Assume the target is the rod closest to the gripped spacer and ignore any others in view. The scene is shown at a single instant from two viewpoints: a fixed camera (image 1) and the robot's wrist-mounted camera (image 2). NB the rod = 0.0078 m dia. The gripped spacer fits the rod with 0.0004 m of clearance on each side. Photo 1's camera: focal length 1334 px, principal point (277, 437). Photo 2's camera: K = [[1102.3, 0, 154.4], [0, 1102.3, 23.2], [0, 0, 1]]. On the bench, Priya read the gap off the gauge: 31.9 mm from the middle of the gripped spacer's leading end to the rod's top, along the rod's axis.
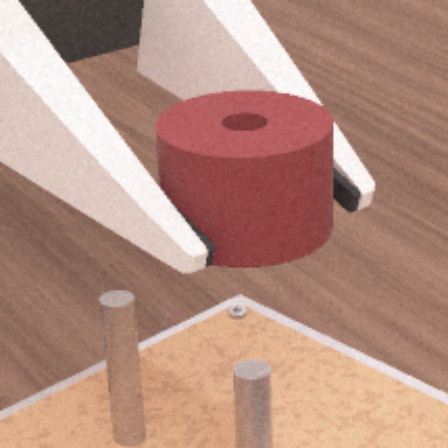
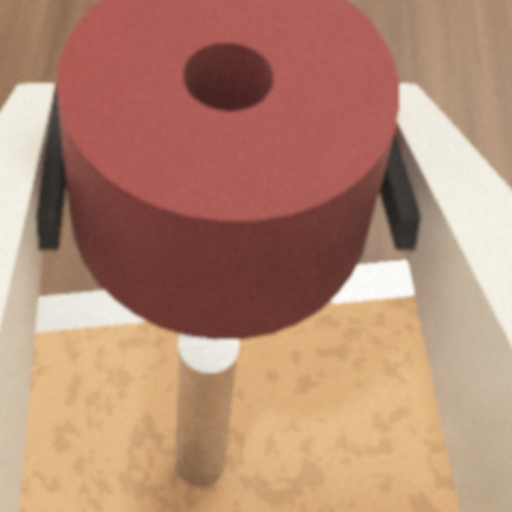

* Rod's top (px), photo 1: (252, 369)
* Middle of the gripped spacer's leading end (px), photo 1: (247, 228)
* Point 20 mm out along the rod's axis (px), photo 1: (249, 283)
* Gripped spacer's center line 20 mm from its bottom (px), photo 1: (244, 130)
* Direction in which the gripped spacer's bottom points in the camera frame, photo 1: [0.02, 0.82, 0.57]
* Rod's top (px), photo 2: (208, 344)
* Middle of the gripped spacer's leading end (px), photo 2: (218, 204)
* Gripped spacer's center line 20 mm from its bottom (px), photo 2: (227, 86)
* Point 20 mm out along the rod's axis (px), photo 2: (214, 262)
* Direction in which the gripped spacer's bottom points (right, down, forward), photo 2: [0.00, 0.69, 0.73]
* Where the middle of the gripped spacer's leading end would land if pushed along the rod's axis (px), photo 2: (208, 344)
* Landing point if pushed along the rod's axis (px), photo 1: (252, 369)
